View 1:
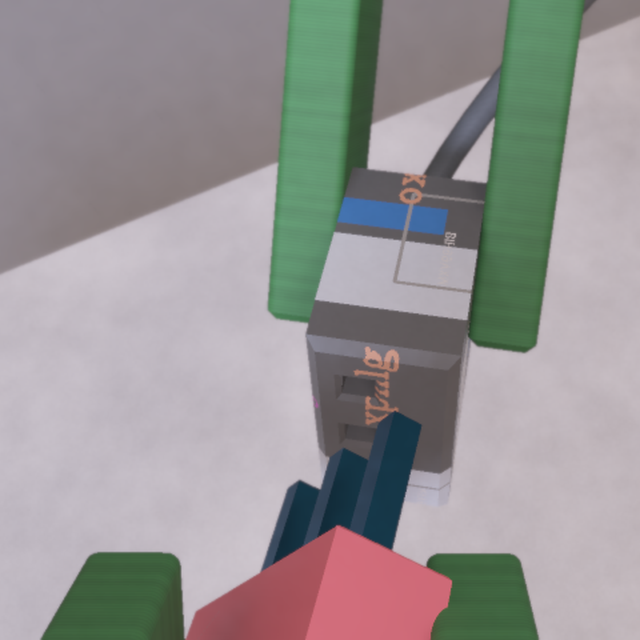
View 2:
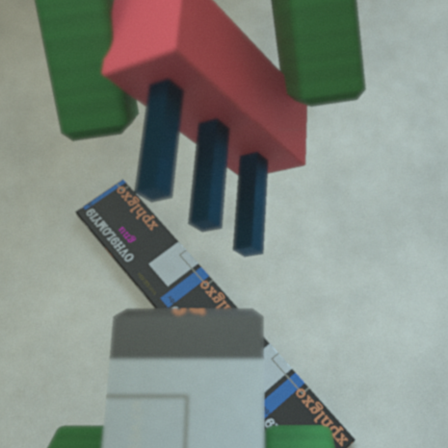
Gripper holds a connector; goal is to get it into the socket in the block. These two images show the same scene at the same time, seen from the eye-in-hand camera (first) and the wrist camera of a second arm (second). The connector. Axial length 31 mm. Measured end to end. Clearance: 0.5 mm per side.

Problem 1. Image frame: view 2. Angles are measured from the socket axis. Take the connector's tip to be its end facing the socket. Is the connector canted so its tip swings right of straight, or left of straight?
Left
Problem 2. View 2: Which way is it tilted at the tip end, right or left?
left
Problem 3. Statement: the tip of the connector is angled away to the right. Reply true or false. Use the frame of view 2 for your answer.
false
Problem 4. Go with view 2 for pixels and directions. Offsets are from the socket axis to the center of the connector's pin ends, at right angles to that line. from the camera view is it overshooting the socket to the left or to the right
to the left
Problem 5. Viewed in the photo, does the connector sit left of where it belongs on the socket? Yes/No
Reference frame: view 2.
Yes
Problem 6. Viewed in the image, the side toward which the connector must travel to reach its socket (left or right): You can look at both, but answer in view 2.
Right
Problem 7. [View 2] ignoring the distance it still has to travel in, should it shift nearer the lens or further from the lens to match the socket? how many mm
further from the lens, 17.2 mm
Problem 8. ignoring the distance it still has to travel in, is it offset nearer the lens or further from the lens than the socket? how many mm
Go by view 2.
nearer the lens, 17.2 mm
